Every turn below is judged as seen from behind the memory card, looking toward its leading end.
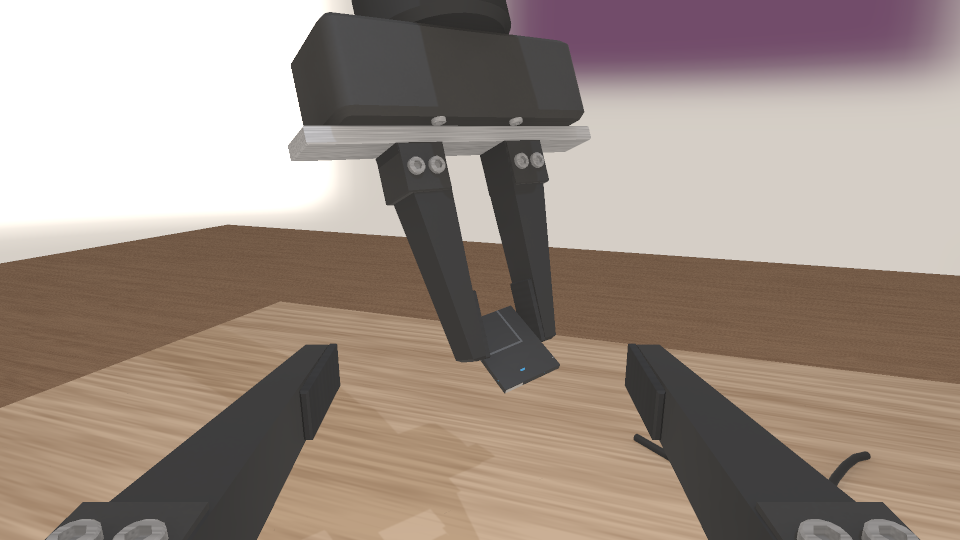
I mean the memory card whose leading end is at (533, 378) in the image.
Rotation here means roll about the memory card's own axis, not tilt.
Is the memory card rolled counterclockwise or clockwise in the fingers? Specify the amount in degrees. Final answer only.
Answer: clockwise, 10 degrees
